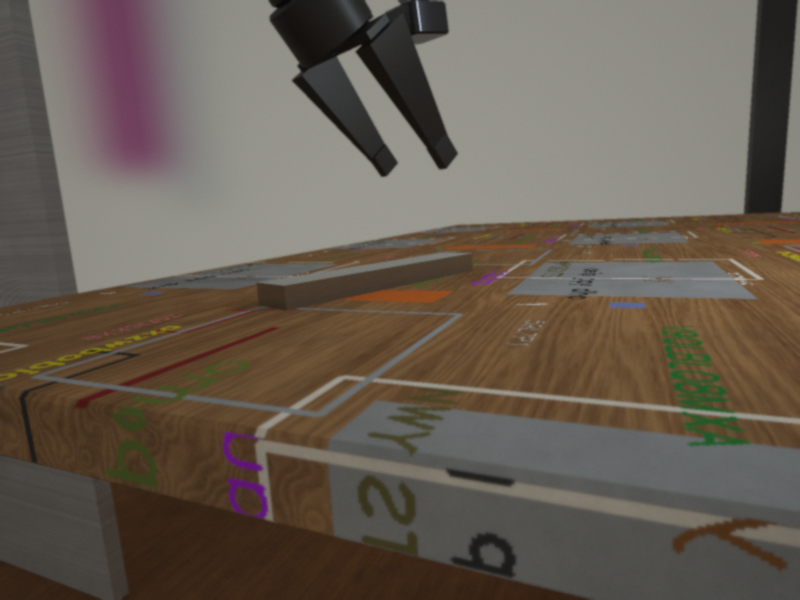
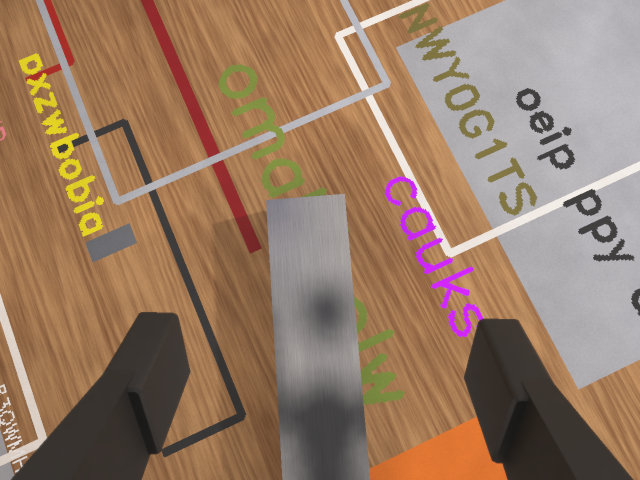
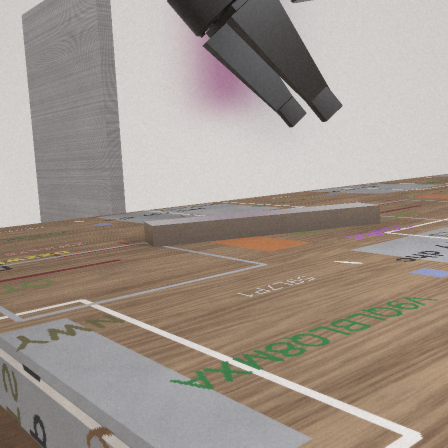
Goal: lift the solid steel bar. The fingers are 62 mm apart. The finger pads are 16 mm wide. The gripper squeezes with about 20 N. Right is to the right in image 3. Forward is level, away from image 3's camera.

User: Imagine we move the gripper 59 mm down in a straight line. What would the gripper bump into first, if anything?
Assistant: Nothing
